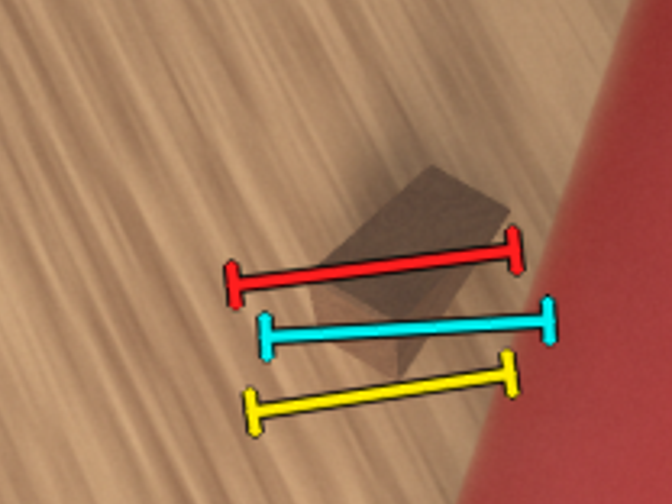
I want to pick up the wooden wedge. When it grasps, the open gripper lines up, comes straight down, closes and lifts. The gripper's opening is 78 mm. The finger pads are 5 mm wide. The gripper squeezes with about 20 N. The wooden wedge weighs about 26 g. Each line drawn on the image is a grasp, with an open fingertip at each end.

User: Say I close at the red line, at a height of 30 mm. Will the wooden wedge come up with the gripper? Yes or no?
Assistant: No
